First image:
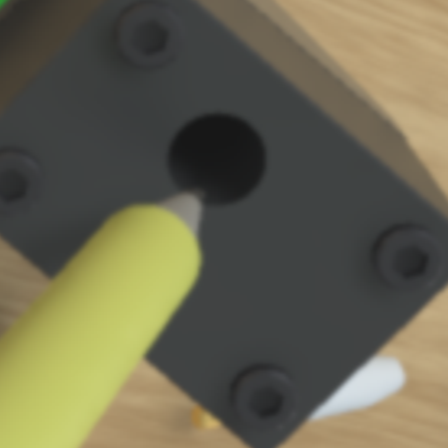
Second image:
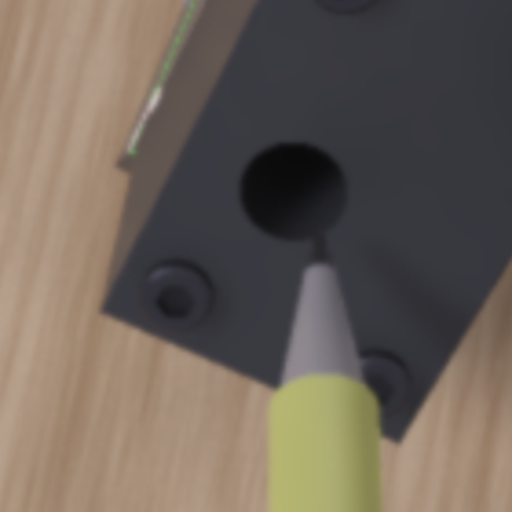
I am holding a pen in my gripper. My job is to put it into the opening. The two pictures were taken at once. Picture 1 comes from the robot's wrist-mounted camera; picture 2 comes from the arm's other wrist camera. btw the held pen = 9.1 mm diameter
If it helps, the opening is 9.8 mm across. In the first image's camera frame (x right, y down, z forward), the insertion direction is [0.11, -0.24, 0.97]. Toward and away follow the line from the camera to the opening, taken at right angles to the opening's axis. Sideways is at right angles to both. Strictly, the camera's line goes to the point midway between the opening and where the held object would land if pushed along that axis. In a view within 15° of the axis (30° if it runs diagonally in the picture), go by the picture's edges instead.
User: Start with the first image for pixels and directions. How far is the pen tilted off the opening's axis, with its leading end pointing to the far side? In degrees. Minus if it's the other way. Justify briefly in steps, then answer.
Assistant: Leading end at (197, 192)
50 mm back along its center line: (60, 364)
If it were straight, that would be at (266, 407)
The difference has a component of 87.8 px to the near side
At about 12.73 px/mm, that's 87.8 / 12.73 = 6.9 mm
Its back end leans asin(6.9 / 50) = 8° that way, so its leading end points to the far side
So: 8
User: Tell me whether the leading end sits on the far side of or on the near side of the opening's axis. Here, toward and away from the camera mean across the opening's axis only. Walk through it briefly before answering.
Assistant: The first image: leading end at (197, 192), opening at (216, 159)
The second image: leading end at (319, 233), opening at (293, 192)
Let g be the gap along the axis, d the offset away from the first image's camera, and s the offset to the right in the first image
s ≈ -2.8 mm
In the first image it looks 2.4 mm out along the axis: 0.31 g + 0.95 d + 0.02 s = 2.4
In the second image it looks 3.4 mm out along the axis: 0.42 g - 0.57 d - 0.71 s = 3.4
Solving: g = 4.8 mm, d = 1.0 mm
So: far side
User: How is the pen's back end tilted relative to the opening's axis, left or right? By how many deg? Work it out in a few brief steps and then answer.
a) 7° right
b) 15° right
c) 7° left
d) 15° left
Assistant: Leading end at (197, 192)
50 mm back along its center line: (60, 364)
If it were straight, that would be at (266, 407)
The difference has a component of 181.8 px left
At about 13.65 px/mm, that's 181.8 / 13.65 = 13.3 mm
Its back end leans asin(13.3 / 50) = 15° that way, so its leading end points right
So: d
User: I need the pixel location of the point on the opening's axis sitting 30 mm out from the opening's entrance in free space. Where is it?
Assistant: (255, 264)
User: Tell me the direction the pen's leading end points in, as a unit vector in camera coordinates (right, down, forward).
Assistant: [0.40, -0.18, 0.90]
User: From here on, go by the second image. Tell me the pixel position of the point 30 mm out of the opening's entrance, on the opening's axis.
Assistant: (281, 351)
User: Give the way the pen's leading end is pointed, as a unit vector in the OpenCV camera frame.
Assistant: [-0.04, -0.74, 0.67]
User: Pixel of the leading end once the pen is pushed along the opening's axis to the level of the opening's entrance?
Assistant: (320, 210)
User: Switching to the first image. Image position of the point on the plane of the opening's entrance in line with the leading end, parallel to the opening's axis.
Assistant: (193, 177)
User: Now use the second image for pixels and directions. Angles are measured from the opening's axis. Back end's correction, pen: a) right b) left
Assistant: b
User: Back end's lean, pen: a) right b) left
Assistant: a
